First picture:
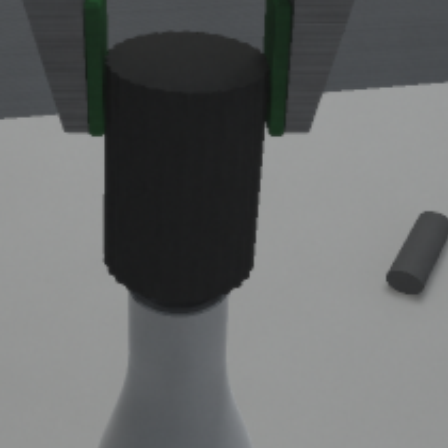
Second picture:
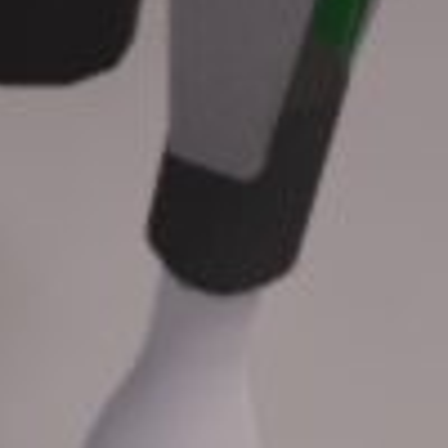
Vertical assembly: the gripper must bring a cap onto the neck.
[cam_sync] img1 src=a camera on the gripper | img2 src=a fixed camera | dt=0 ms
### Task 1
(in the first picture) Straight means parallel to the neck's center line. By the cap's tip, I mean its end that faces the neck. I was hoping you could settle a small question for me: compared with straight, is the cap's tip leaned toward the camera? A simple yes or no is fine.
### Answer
Yes

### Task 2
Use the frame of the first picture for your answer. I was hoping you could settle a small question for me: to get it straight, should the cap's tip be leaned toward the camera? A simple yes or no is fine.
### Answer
No

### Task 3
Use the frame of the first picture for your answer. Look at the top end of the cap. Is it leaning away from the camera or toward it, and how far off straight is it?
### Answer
Away from the camera, 2 degrees
